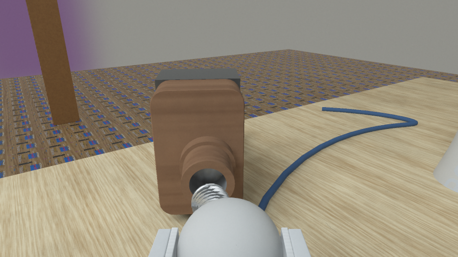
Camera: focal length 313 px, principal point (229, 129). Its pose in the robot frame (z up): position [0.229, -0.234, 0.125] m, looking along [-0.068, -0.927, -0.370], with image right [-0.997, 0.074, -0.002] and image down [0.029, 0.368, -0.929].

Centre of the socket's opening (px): (207, 184)

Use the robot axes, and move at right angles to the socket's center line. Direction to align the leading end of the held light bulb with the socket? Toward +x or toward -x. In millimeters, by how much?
+x, 0.6 mm

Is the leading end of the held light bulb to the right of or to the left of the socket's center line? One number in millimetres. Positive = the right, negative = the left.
0.6
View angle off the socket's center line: 32 degrees
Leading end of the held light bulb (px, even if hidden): (209, 200)
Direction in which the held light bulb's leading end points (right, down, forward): [-0.24, -0.24, 0.94]

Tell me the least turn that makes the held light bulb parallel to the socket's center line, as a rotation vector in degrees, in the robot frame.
[-7, 0, -10]
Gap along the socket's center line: 13.9 mm

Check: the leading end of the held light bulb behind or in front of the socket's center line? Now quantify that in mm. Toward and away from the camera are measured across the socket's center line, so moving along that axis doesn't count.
In front, 0.7 mm

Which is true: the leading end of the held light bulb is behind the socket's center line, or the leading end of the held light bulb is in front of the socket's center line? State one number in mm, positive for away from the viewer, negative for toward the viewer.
-0.7
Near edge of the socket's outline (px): (207, 168)

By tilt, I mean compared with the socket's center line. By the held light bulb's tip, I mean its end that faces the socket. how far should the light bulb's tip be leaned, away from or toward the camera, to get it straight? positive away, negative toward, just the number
-8°

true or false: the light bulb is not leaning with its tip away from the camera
false
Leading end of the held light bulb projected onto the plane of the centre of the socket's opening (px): (209, 183)
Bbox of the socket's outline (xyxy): [189, 168, 226, 200]
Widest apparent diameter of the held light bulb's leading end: 35 px
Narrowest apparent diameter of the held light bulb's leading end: 31 px
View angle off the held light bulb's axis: 28 degrees

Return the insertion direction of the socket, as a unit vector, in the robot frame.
[0.00, -1.00, 0.00]
